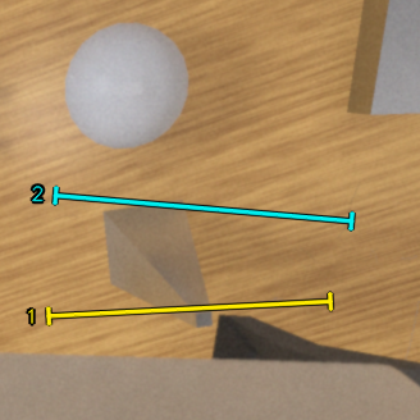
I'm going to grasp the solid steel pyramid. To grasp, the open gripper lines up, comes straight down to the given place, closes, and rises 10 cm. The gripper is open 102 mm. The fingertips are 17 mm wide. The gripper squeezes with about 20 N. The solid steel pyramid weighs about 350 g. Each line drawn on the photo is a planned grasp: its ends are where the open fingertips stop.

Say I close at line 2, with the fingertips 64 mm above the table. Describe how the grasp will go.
The fingers miss it, and close on air.
